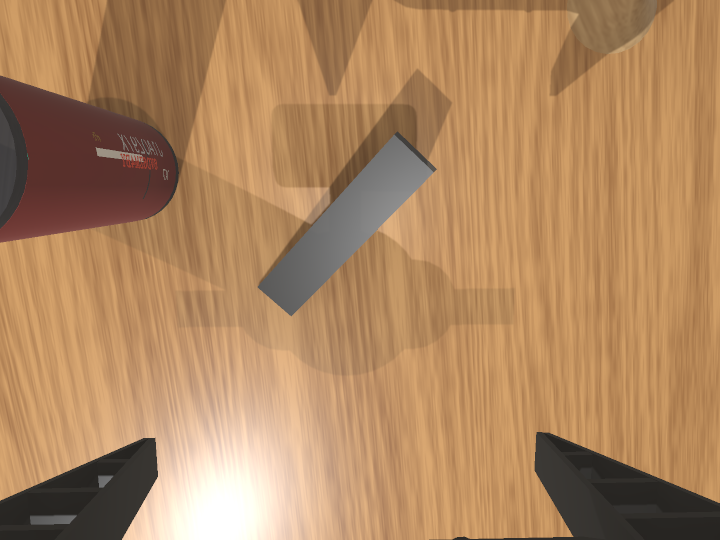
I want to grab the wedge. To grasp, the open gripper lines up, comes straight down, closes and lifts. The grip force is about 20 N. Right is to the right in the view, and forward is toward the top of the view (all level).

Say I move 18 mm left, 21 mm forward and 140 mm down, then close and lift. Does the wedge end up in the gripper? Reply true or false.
false

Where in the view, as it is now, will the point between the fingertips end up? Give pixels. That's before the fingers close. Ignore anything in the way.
(313, 283)

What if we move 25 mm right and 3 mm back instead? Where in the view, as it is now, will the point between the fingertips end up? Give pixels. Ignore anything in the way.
(440, 463)

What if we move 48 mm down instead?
(347, 385)

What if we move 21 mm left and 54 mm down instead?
(290, 380)
